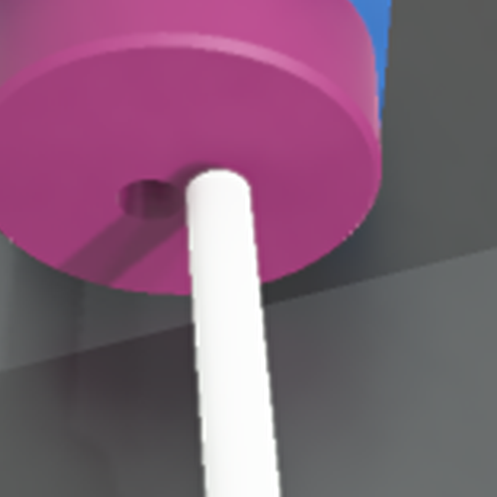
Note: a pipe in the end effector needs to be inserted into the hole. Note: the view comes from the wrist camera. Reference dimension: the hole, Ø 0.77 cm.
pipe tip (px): (217, 193)
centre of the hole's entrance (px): (150, 200)
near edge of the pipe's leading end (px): (218, 171)
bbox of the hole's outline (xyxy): [116, 179, 184, 220]
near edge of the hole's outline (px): (150, 179)
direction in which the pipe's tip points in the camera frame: [-0.09, -0.80, 0.59]
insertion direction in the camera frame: [-0.03, -0.87, 0.50]
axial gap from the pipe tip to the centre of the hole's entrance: 3.5 mm
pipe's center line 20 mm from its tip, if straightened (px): (217, 347)
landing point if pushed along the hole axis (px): (217, 168)
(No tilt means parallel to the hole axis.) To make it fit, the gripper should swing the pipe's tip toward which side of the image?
Right
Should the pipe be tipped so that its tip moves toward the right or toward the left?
Its tip should move toward the right.
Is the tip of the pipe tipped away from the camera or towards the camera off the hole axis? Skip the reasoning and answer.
away
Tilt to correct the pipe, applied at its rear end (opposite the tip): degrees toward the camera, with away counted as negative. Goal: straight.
-7°
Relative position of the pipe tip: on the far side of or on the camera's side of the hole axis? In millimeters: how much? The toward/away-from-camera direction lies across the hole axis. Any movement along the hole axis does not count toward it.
6.1 mm to the camera's side
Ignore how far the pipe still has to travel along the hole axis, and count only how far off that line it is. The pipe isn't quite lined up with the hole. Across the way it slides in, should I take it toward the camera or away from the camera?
away
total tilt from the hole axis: 7 deg
